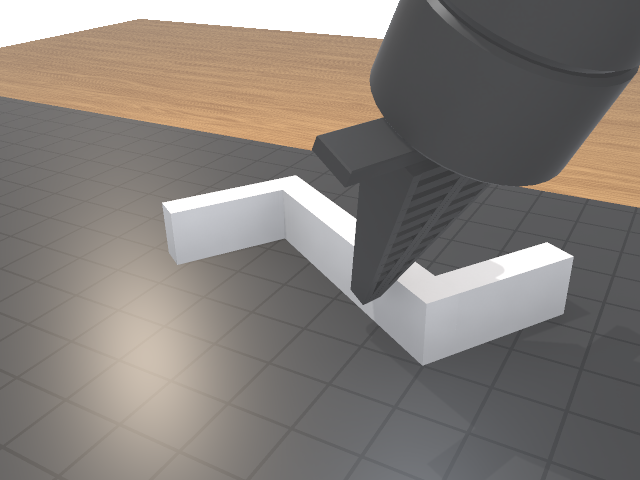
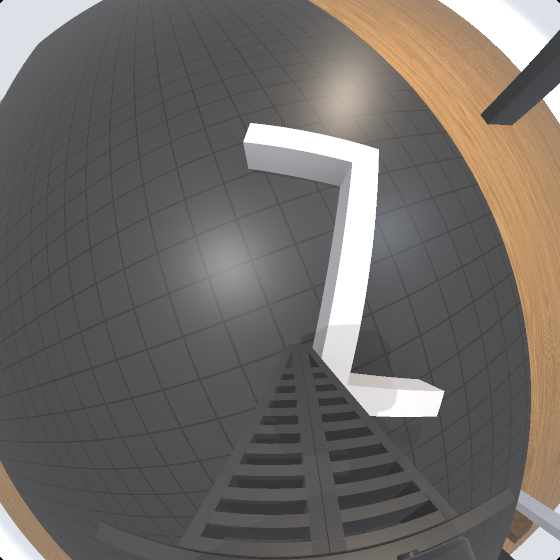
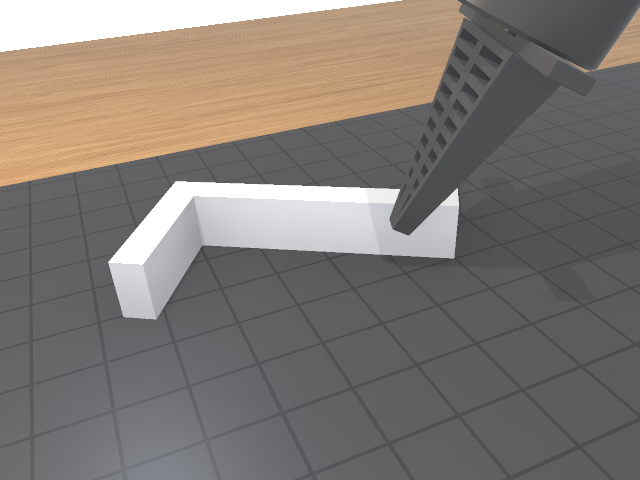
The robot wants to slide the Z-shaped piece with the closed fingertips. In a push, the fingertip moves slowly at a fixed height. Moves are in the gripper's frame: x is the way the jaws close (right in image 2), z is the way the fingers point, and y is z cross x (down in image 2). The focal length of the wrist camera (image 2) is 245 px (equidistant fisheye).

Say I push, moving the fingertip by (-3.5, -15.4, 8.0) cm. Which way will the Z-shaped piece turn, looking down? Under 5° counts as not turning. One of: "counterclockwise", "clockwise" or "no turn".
clockwise
